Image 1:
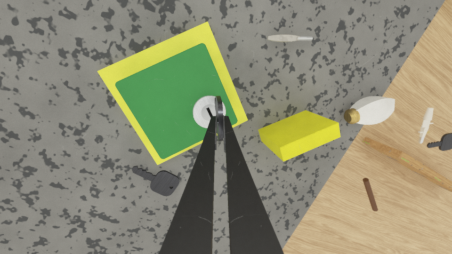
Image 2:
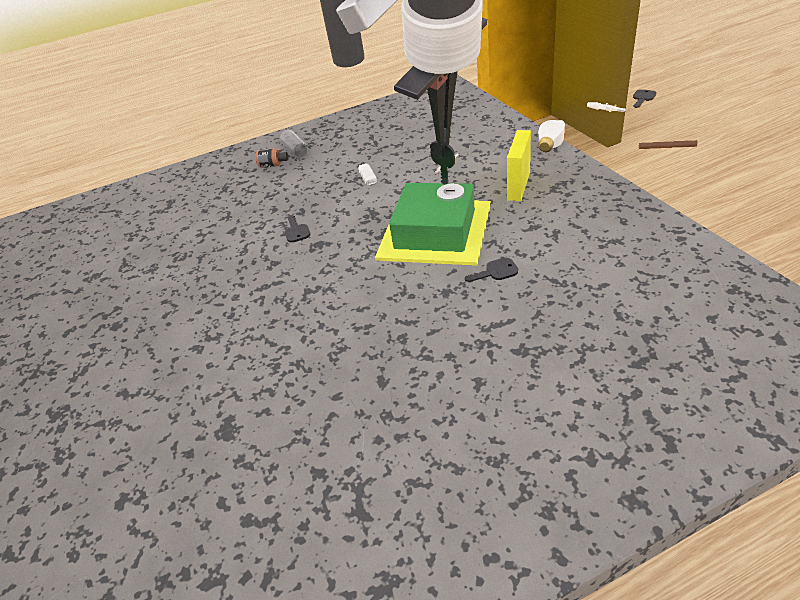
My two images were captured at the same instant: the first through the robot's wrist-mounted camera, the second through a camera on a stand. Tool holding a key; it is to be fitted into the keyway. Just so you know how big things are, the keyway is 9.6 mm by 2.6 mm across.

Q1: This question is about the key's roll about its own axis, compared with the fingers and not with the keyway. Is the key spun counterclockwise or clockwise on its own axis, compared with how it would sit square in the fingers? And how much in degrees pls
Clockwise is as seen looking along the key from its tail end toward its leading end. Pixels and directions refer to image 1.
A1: 0 degrees

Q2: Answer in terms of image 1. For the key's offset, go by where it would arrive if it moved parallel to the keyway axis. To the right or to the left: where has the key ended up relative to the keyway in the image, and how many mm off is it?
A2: To the right, 4.8 mm

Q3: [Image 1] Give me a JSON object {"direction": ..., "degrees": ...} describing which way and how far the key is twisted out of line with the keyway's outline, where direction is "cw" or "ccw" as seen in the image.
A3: {"direction": "cw", "degrees": 22}

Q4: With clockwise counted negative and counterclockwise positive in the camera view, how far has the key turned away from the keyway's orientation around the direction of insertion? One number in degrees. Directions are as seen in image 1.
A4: -22°

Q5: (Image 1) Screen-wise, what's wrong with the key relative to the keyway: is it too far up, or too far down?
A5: It's too far up on the screen.

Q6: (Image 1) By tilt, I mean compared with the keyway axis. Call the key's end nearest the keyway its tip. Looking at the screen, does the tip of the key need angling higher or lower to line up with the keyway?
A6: Lower

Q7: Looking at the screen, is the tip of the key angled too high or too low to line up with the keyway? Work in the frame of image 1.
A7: Too high
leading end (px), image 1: [215, 101]
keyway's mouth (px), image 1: [209, 112]
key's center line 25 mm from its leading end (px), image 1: [217, 111]
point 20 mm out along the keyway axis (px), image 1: [213, 118]
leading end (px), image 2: [444, 184]
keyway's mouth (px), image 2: [450, 190]
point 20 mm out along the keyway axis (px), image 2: [449, 174]
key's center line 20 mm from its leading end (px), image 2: [443, 169]
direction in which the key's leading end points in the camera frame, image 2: [0.11, 0.61, 0.78]
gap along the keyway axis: 2.9 mm
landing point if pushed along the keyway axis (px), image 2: [444, 186]
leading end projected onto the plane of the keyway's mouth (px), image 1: [215, 100]

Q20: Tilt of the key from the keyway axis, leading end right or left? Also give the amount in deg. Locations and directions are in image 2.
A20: 1 degree left
